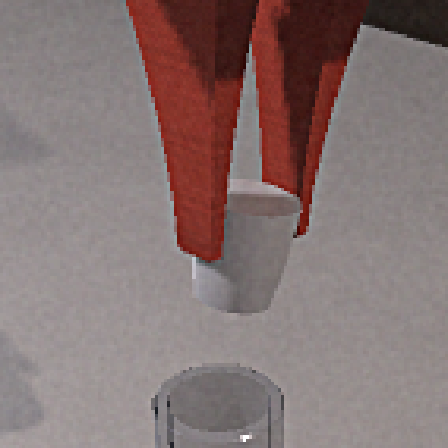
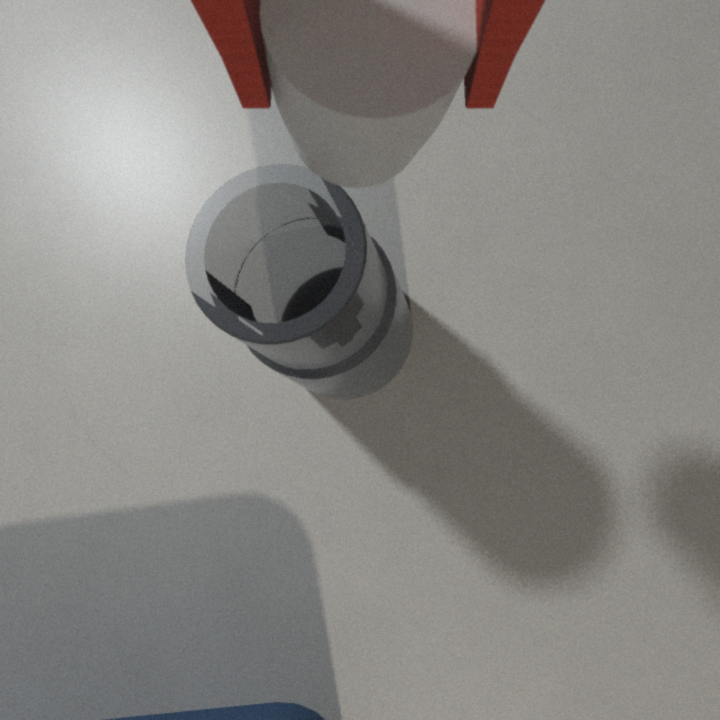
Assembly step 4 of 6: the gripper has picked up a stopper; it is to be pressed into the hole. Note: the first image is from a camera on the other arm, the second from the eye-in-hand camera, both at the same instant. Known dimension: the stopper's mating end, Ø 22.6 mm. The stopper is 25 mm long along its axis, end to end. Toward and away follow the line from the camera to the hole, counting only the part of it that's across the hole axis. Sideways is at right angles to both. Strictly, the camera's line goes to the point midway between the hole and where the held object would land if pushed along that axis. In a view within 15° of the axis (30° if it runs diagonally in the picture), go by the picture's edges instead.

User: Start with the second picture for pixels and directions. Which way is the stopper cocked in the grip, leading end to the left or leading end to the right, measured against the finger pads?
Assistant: left

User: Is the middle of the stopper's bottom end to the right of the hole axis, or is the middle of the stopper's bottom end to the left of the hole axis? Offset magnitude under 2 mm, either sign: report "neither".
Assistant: right

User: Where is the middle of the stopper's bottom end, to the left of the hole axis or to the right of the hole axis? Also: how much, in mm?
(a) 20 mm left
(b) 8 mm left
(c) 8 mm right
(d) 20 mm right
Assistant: d

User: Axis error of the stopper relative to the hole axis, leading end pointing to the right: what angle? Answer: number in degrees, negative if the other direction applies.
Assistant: -12

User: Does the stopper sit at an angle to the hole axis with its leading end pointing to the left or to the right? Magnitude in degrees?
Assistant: left, 12°

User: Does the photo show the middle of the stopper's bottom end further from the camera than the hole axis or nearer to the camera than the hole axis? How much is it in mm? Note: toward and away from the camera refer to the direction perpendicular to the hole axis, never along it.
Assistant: further, 4 mm

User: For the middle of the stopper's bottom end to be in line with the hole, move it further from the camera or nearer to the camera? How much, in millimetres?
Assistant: nearer, 4 mm
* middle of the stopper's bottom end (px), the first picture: (232, 297)
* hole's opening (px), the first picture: (218, 401)
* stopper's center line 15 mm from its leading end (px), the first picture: (242, 238)
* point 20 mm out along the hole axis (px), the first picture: (217, 329)
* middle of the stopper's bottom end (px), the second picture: (355, 125)
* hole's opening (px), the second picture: (273, 251)
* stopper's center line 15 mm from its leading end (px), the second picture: (363, 67)
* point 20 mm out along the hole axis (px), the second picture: (234, 207)
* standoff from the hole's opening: 16 mm
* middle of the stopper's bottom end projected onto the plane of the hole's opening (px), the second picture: (370, 170)
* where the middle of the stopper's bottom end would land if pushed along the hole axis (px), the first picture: (233, 351)
